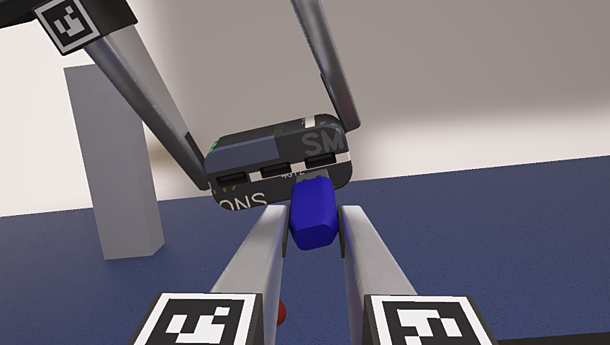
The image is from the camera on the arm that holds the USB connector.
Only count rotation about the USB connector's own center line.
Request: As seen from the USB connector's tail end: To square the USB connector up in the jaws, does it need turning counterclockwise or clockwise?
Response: clockwise
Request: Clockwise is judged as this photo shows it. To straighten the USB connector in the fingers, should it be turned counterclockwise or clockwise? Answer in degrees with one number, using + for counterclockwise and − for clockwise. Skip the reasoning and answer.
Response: -16
